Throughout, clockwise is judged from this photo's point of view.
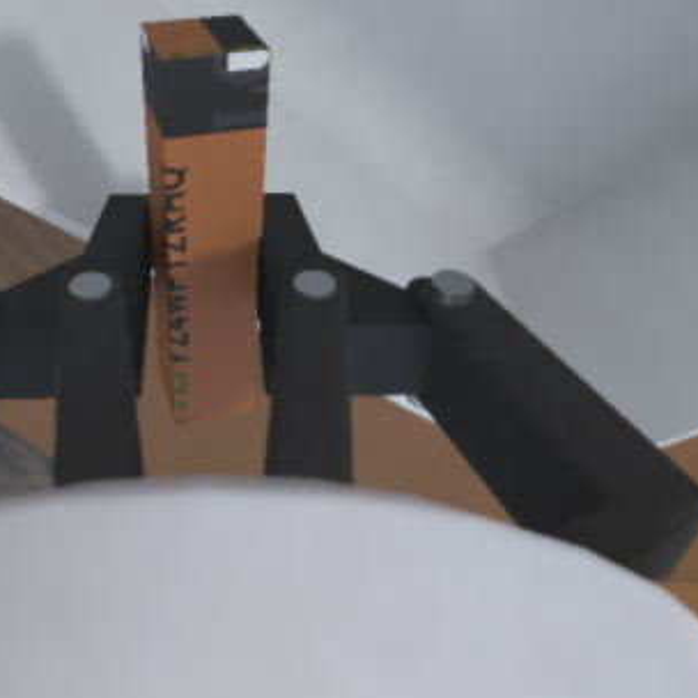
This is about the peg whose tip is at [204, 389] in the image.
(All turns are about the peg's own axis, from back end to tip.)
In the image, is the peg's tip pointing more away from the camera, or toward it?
away
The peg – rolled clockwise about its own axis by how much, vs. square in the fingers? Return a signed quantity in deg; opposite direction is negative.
-14.1
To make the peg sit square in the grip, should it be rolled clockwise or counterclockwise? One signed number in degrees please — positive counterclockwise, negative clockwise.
-14.1
